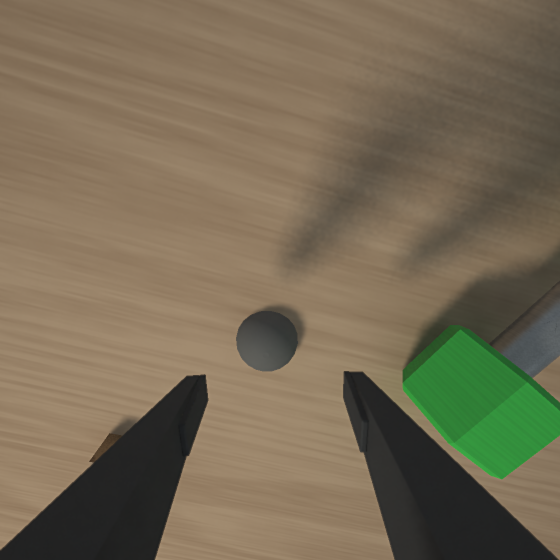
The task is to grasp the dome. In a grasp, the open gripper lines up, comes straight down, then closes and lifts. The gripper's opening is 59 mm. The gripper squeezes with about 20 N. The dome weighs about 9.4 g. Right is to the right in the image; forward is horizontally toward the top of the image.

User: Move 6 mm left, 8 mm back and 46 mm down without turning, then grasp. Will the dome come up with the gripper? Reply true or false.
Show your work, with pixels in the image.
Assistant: Open fingertips: [215, 350] and [315, 347]
Their height above the table: 13 mm
Way in: clear.
The fingers overlap it by 6 mm from their tips.
They meet a corner or a slope.
That's too steep for friction to hold.
Answer: false
